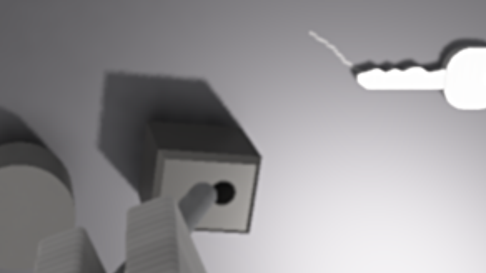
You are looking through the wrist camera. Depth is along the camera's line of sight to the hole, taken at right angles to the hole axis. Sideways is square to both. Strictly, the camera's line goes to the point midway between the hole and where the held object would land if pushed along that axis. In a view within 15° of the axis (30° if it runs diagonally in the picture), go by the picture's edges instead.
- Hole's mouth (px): (222, 193)
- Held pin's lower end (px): (203, 195)
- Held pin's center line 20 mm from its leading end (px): (184, 217)
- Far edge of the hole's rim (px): (228, 204)
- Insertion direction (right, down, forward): [-0.12, -0.26, 0.96]
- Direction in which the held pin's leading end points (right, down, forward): [0.25, -0.07, 0.97]
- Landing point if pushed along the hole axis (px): (171, 127)
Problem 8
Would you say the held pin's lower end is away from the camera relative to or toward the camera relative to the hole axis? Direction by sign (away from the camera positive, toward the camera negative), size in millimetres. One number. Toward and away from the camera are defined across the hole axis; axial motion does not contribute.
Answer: -24.0
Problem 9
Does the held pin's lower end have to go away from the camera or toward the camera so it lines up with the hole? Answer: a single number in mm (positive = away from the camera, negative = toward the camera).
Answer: +24.0
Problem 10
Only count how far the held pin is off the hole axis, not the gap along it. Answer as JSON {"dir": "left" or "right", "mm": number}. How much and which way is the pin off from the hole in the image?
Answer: {"dir": "left", "mm": 4.5}
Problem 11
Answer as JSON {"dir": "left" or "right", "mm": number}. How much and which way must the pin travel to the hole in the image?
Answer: {"dir": "right", "mm": 4.5}
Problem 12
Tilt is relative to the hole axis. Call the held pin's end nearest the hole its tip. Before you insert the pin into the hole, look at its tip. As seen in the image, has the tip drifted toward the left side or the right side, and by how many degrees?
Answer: The right side, 14.4 degrees
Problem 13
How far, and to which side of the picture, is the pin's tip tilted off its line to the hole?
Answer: 14.4° to the right
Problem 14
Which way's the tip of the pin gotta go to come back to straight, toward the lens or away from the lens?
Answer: Toward
